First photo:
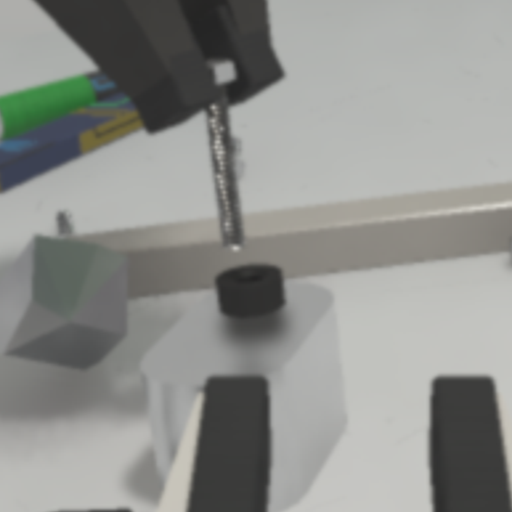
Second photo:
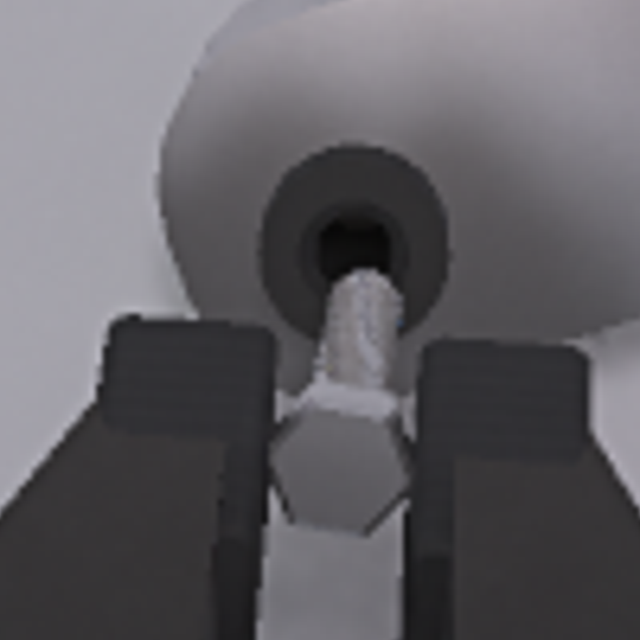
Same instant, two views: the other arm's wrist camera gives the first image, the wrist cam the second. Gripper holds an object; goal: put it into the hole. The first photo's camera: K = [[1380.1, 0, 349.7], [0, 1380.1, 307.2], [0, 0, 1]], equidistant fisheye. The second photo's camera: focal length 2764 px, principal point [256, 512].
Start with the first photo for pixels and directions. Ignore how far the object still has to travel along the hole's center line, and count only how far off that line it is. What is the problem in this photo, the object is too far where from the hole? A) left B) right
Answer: A
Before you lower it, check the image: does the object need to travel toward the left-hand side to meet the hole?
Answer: No
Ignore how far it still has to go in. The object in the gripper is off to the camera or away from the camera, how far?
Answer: Away from the camera, 0.7 mm.
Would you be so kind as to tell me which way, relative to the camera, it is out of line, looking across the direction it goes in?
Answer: Away from the camera
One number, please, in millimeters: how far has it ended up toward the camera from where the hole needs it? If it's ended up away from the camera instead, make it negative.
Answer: -0.7 mm
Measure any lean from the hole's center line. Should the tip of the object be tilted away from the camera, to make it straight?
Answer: Yes
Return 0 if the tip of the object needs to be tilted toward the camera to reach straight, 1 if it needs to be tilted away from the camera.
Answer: 1
